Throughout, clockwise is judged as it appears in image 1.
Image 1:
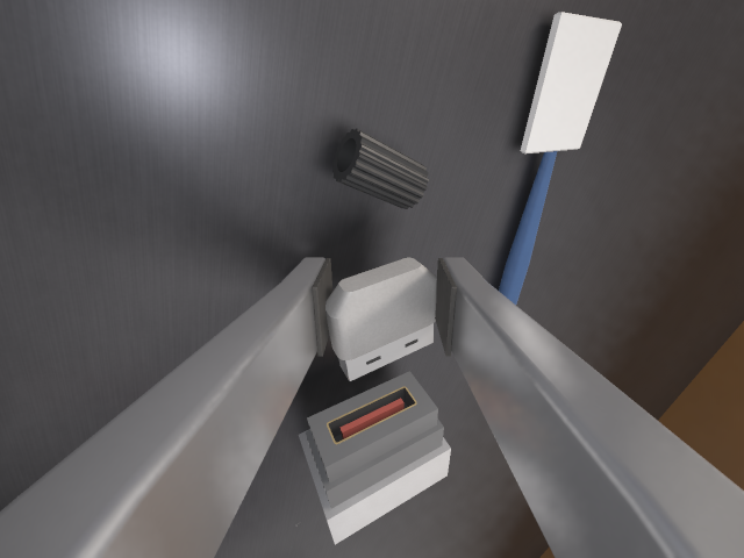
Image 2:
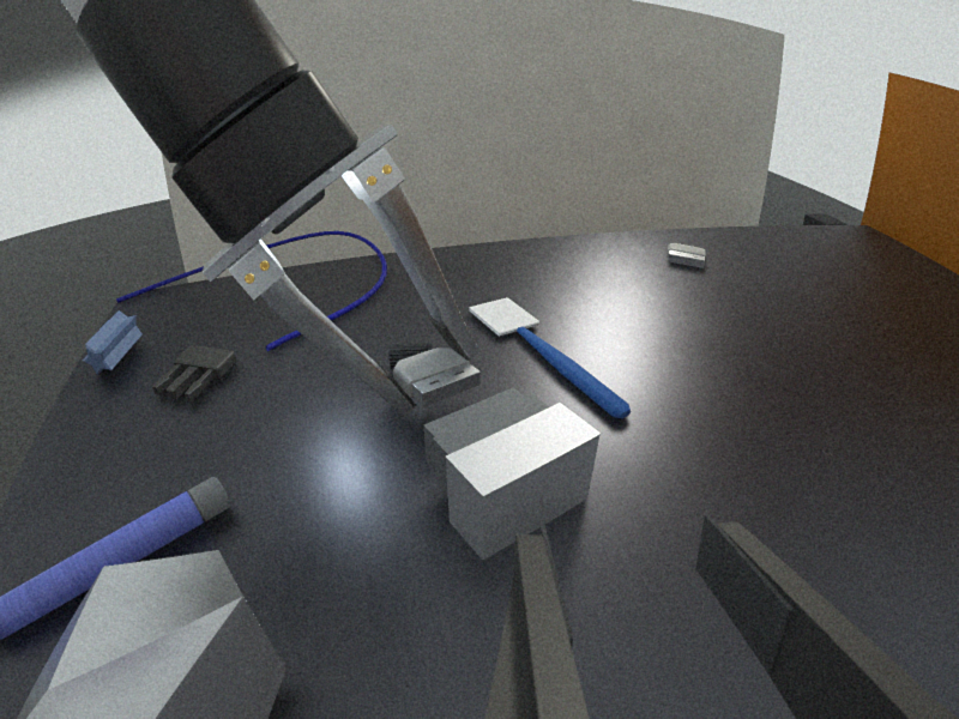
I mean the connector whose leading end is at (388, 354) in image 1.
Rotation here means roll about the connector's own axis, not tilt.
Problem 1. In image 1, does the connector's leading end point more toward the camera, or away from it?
Away
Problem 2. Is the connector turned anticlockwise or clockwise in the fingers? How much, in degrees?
Anticlockwise, 29°
